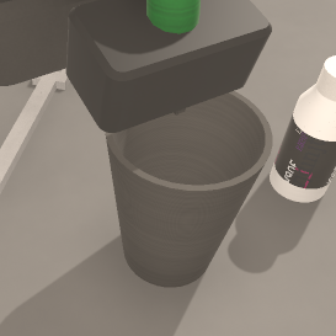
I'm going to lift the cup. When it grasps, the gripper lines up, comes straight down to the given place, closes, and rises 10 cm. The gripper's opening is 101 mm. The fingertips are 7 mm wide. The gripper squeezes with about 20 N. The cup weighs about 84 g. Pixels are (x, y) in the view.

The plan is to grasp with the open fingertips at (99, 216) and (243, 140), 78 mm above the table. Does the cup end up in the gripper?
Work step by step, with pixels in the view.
Way in: clear.
The fingers overlap it by 30 mm from their tips.
Width at the pads: 82 mm
Once gripped, the pads press on it about 5° from head-on.
Weight: about 84 g
Center of mass: (175, 200), 3 mm horizontally from the middle of where it's gripped
The pads can hold that.
Answer: Yes.
